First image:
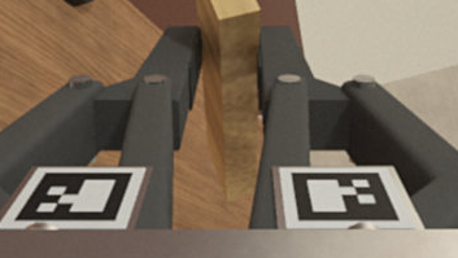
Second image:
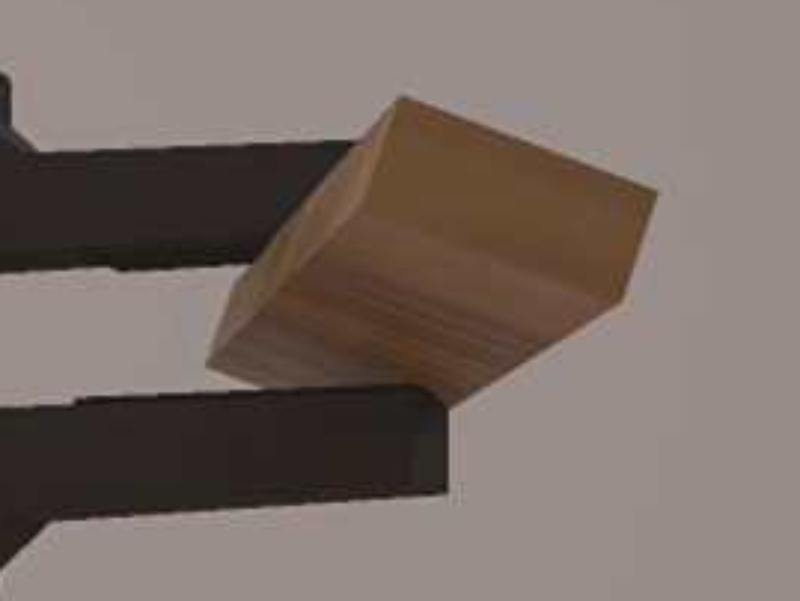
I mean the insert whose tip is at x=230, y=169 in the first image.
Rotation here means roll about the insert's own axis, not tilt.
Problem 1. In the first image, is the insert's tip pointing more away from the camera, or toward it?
away
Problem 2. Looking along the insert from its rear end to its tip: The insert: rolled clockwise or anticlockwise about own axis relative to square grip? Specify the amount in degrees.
18° anticlockwise
